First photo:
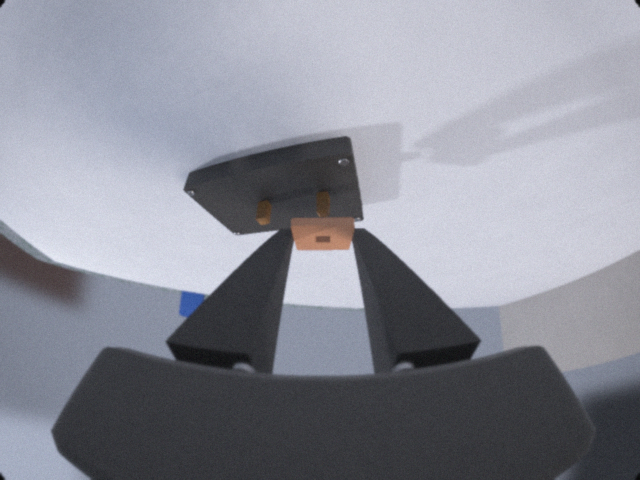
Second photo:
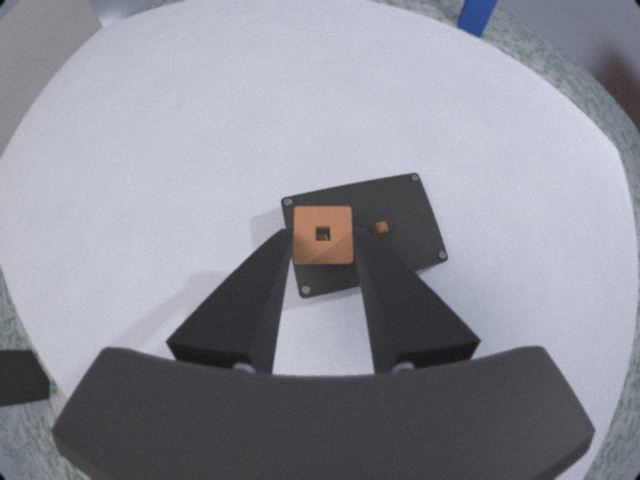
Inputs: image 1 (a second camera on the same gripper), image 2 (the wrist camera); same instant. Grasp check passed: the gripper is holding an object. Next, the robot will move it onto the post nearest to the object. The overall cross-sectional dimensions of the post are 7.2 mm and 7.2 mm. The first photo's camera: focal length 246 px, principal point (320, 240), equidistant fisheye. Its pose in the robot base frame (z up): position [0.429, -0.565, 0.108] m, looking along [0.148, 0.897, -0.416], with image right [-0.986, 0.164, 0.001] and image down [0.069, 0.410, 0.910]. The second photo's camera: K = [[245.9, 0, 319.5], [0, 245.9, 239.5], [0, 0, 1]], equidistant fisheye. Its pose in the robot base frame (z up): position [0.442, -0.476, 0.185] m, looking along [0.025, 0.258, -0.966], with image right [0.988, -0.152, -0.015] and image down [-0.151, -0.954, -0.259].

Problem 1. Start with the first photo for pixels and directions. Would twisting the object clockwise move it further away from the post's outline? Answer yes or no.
Yes
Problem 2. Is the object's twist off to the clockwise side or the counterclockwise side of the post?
clockwise
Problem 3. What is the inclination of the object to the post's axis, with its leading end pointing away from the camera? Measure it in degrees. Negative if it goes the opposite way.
0
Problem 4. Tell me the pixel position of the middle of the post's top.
(323, 215)
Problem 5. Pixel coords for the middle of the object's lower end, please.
(322, 231)
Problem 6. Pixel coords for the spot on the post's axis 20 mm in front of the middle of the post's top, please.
(323, 244)
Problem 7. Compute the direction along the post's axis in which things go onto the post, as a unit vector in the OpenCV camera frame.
[0.00, -0.91, 0.42]
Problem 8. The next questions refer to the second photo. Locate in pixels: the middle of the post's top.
(322, 239)
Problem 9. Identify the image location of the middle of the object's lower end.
(322, 235)
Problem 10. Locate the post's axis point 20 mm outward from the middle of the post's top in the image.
(322, 230)
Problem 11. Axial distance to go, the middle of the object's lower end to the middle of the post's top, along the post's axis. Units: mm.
12.0 mm
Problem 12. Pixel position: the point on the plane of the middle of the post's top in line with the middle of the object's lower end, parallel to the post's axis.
(323, 240)
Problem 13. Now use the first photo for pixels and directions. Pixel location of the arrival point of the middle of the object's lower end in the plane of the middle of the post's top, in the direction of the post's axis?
(322, 214)
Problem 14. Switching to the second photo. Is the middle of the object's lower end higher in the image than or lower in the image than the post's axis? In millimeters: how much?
lower, 0.9 mm
